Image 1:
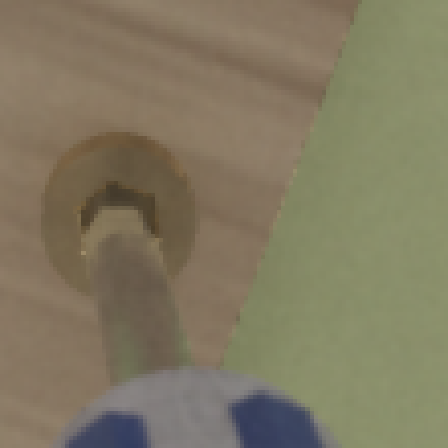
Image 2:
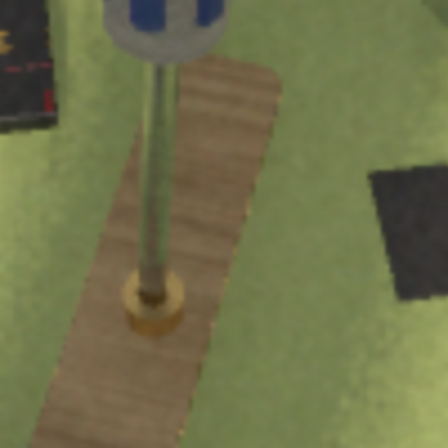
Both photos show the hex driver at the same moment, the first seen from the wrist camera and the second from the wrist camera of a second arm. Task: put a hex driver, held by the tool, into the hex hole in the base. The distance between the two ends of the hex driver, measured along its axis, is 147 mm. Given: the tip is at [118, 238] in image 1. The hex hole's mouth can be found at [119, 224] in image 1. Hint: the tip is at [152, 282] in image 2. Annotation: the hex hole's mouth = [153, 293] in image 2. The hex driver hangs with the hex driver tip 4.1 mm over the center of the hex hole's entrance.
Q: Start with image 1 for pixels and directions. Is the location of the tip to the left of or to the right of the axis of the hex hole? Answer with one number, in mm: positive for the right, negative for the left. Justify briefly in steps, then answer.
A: Tip at [118, 238], hex hole at [119, 224]
Gap along the axis ≈ 4.1 mm
Pushed straight in, it lands at [118, 227]
Its miss has a component of 1.0 px to the left
Scale that way ≈ 15.36 px/mm
Offset = 1.0 / 15.36 = 0.1 mm
So: -0.1

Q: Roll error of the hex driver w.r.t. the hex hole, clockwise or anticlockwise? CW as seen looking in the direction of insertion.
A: Anticlockwise

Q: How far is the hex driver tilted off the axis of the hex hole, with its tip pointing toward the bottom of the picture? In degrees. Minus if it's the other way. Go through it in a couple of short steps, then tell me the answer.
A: Tip at [118, 238]
50 mm back along its center line: [165, 423]
If it were straight, that would be at [122, 411]
The difference has a component of 12.1 px toward the bottom of the picture
At about 19.34 px/mm, that's 12.1 / 19.34 = 0.6 mm
Its tail end leans asin(0.6 / 50) = 1° that way, so its tip points toward the top of the picture
So: -1

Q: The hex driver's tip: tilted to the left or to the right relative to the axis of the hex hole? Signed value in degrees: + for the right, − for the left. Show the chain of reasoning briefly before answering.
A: Tip at [118, 238]
50 mm back along its center line: [165, 423]
If it were straight, that would be at [122, 411]
The difference has a component of 43.2 px to the right
At about 19.58 px/mm, that's 43.2 / 19.58 = 2.2 mm
Its tail end leans asin(2.2 / 50) = 3° that way, so its tip points to the left
So: -3

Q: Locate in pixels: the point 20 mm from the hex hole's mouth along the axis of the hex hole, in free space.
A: [120, 282]

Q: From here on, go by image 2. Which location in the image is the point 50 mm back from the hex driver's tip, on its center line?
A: [160, 112]

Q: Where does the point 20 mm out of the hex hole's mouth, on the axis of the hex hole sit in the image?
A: [150, 233]

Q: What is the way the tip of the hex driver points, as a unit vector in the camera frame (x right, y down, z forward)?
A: [-0.09, 0.47, 0.88]

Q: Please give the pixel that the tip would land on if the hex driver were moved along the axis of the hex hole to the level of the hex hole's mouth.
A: [153, 294]

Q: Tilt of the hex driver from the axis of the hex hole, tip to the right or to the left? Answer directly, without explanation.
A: Left

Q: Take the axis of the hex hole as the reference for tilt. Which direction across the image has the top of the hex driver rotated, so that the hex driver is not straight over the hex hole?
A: Right
